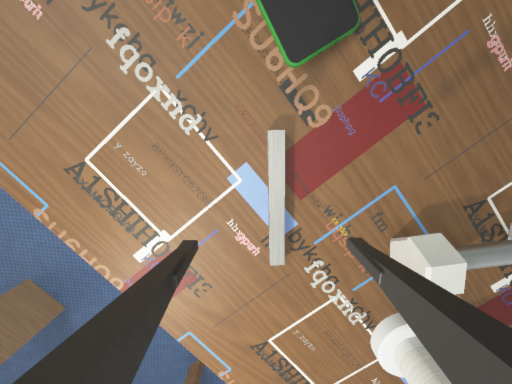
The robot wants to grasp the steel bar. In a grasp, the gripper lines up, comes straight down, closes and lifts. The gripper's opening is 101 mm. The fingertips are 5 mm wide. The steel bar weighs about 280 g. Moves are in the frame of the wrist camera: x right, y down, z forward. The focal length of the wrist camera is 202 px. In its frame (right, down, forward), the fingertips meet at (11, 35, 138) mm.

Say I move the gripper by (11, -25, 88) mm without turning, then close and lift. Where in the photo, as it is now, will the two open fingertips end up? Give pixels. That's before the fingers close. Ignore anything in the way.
(230, 202) and (320, 200)

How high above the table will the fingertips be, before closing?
5 mm

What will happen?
It's held firmly, and lifts cleanly.

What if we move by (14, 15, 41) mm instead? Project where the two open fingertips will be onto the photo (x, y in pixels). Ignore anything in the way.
(227, 249) and (341, 247)

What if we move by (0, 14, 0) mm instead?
(198, 264) and (346, 262)

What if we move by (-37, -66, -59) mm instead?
(61, 116) and (317, 111)

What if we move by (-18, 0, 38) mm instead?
(190, 233) and (306, 231)
